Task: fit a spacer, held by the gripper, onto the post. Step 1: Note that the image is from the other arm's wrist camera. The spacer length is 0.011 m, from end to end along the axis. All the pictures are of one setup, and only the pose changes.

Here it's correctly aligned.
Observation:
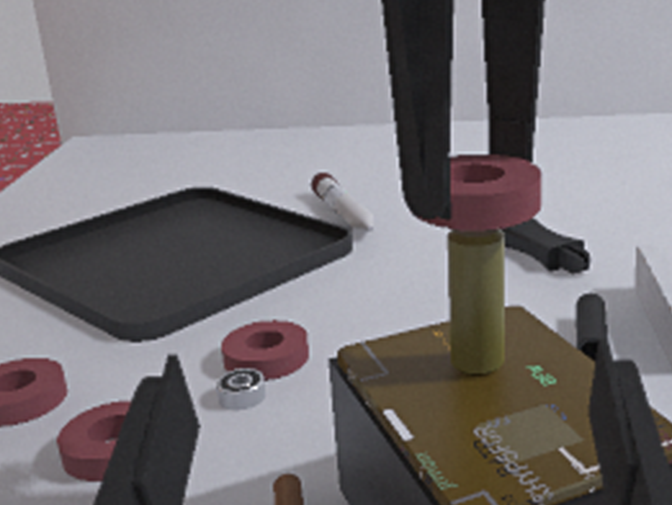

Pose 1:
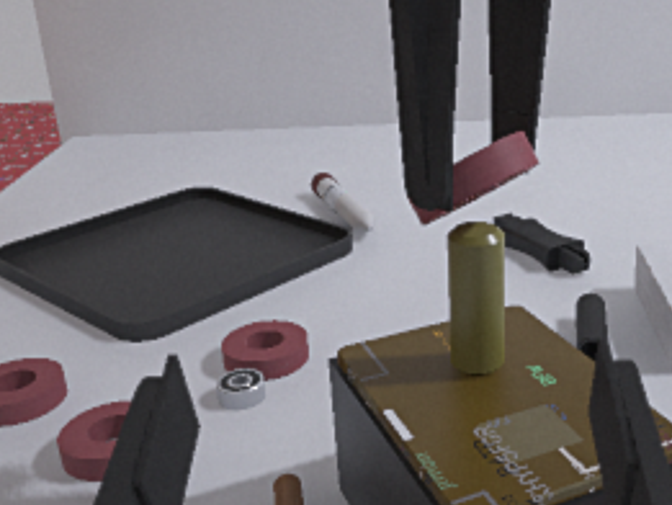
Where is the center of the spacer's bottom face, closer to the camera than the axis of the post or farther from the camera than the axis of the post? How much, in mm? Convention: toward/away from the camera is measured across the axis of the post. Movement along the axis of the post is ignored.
closer, 1 mm
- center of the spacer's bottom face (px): (481, 195)

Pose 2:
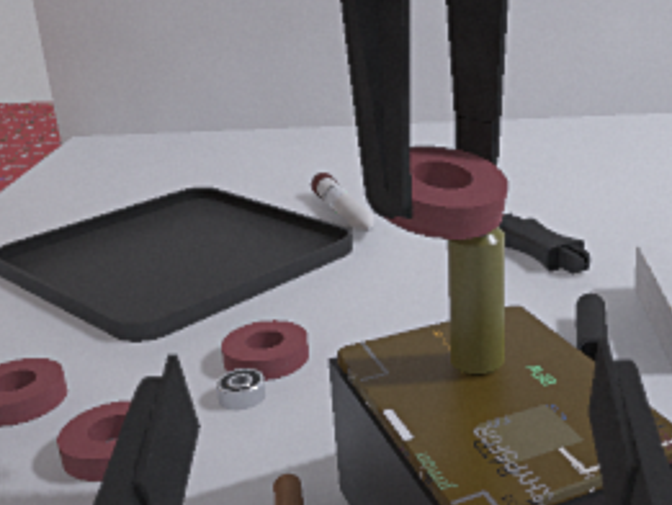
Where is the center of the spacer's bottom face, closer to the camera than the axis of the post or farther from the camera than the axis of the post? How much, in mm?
0 mm
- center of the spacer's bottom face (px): (437, 205)

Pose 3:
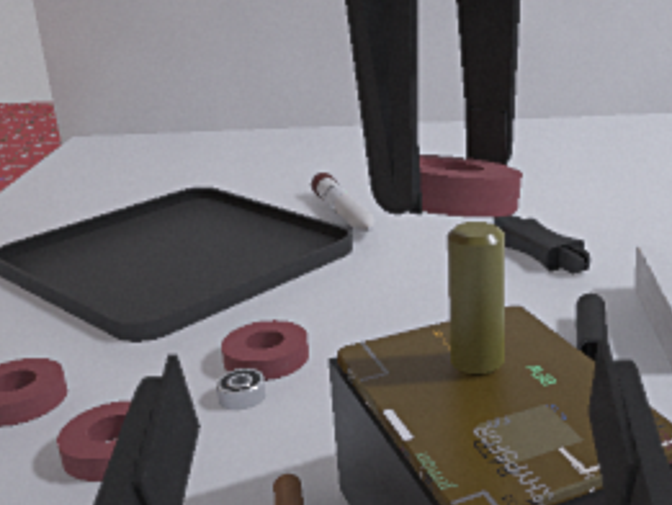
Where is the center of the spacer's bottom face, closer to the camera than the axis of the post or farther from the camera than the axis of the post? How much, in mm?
closer, 14 mm
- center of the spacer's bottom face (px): (448, 202)

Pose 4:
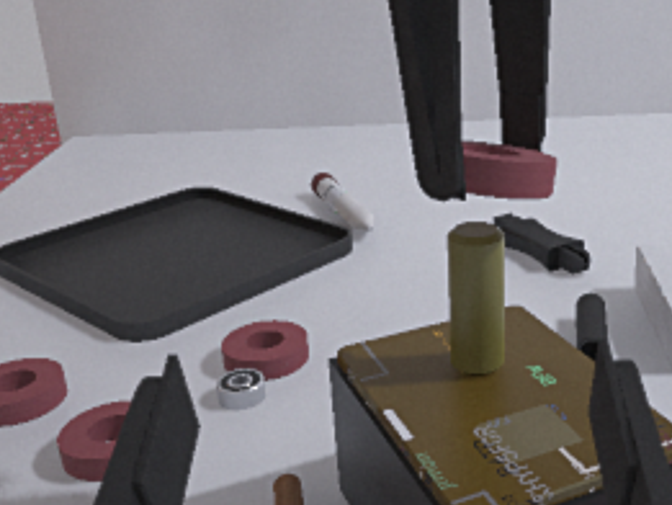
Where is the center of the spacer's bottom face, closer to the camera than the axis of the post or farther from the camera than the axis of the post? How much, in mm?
0 mm
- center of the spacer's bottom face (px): (486, 185)

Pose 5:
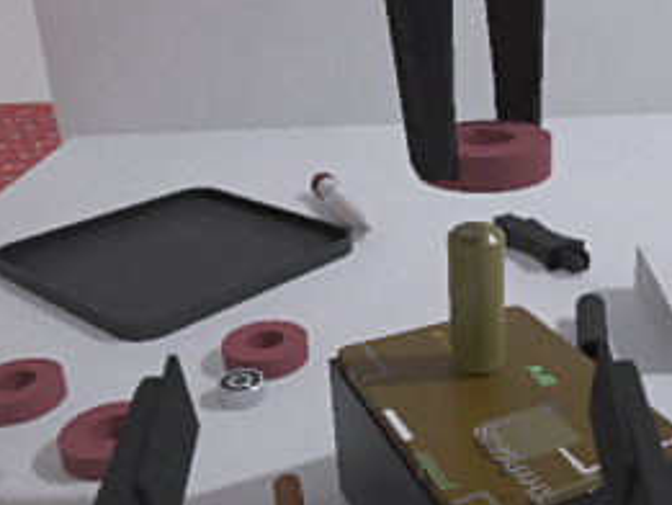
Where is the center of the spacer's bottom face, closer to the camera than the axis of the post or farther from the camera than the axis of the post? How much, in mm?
closer, 2 mm
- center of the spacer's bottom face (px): (484, 171)

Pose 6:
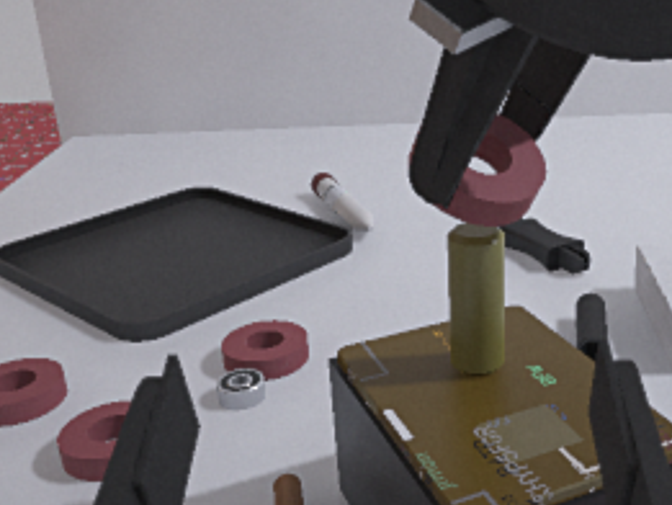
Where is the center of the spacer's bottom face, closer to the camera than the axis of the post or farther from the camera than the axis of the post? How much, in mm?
farther, 2 mm
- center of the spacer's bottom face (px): (471, 176)

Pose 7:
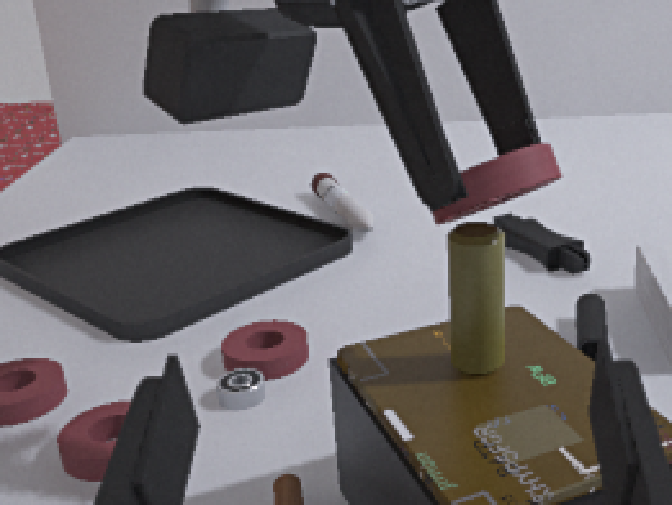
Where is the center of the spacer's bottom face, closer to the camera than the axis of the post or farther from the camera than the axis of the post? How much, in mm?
closer, 5 mm
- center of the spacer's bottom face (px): (499, 201)
